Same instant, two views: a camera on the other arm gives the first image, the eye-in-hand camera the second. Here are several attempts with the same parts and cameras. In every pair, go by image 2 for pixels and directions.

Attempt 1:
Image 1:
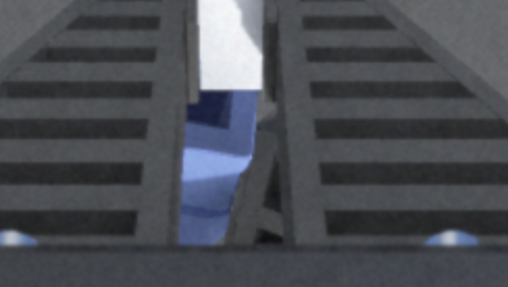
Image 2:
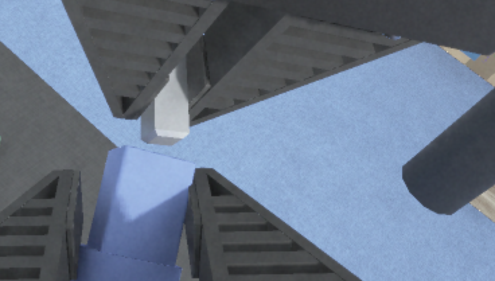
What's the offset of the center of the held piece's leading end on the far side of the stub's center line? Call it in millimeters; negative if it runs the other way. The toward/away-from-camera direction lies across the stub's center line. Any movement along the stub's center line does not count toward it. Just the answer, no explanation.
-2.8
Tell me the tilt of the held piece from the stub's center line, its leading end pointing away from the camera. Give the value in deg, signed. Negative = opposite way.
-8
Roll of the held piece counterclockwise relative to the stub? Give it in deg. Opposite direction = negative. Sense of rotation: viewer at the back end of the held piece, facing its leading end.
5
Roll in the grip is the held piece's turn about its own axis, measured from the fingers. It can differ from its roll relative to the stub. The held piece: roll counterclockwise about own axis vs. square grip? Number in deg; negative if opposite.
-15
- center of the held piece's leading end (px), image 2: (150, 156)
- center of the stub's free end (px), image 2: (164, 141)
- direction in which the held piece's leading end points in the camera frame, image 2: [0.21, -0.96, 0.20]

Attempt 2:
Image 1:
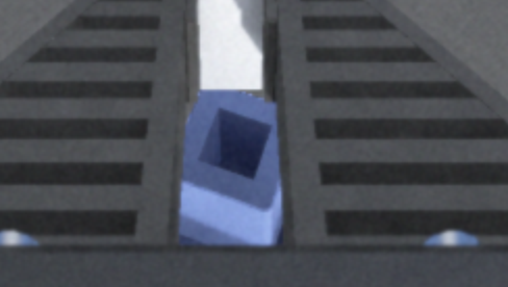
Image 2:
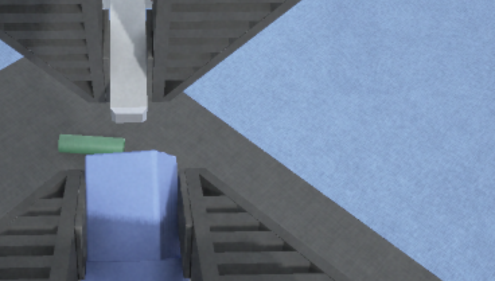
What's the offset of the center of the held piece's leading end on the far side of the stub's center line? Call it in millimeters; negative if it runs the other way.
-4.6
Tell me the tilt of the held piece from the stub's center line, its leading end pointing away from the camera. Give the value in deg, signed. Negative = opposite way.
-10
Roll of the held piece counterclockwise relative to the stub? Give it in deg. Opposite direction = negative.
20
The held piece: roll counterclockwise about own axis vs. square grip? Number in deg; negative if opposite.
20
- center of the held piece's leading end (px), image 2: (132, 155)
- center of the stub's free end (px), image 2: (129, 118)
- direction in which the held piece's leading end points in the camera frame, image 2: [-0.03, -0.98, 0.17]

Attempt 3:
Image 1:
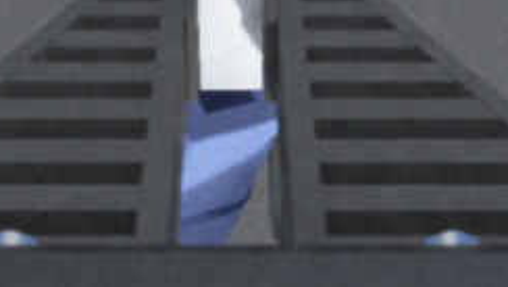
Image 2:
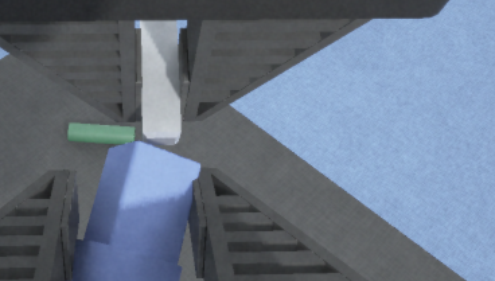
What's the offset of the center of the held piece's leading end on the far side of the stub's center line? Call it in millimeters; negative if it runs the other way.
0.2
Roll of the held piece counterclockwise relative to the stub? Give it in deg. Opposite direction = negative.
-26
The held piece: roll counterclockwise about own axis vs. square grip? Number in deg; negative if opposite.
-26
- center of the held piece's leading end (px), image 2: (153, 155)
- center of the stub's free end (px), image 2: (161, 141)
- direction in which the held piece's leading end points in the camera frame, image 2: [0.25, -0.93, 0.28]

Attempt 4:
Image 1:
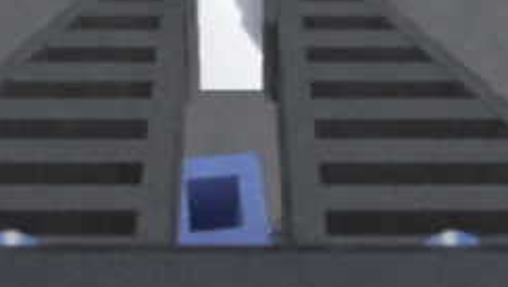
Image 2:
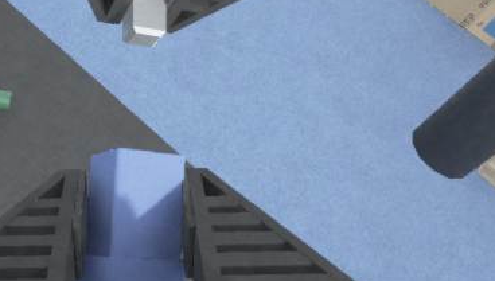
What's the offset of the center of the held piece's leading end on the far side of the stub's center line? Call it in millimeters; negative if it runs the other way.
-3.3
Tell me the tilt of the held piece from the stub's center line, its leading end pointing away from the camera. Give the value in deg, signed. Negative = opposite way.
-7
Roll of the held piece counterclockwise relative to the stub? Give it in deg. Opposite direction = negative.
-6
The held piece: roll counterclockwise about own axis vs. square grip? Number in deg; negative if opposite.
-25
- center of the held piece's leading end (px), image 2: (136, 155)
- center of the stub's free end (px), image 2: (143, 40)
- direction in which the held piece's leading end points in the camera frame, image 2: [0.05, -0.98, 0.21]
